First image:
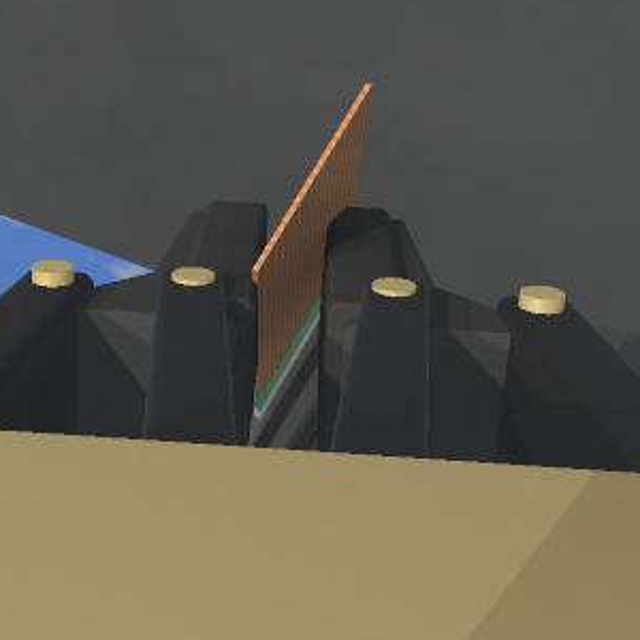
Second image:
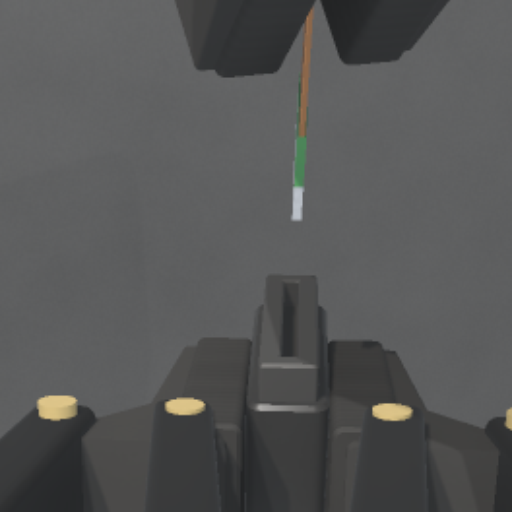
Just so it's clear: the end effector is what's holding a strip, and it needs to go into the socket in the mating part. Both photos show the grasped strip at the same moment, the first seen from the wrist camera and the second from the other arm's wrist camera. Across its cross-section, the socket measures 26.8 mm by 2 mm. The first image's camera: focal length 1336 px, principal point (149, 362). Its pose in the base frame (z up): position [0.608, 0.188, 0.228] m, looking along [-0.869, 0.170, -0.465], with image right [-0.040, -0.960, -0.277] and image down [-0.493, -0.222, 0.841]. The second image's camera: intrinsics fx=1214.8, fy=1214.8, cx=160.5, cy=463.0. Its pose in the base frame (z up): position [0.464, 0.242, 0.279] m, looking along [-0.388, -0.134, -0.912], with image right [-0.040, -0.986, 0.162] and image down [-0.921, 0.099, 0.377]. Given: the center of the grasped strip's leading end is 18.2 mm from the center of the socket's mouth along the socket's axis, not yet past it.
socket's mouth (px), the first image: (294, 390)
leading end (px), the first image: (300, 344)
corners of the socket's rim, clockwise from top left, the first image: (328, 321), (339, 327), (258, 462), (247, 456)
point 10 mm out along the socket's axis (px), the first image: (296, 365)
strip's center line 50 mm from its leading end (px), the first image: (312, 192)
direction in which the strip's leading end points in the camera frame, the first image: [0.08, 0.33, 0.94]
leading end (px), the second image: (297, 181)
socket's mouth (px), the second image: (290, 315)
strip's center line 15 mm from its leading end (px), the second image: (305, 60)
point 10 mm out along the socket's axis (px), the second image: (292, 243)
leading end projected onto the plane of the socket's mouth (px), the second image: (293, 315)
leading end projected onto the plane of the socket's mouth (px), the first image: (296, 391)
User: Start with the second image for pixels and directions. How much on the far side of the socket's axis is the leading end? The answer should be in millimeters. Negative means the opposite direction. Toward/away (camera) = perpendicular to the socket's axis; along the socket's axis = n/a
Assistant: 0
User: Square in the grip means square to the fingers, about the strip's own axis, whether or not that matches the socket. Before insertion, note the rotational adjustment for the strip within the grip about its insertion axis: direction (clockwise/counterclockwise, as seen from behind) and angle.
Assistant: Counterclockwise, 25.7°
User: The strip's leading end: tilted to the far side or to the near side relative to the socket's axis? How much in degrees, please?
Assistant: far side, 4.3°
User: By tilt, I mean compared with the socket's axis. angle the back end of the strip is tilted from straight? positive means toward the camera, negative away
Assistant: +4.3°
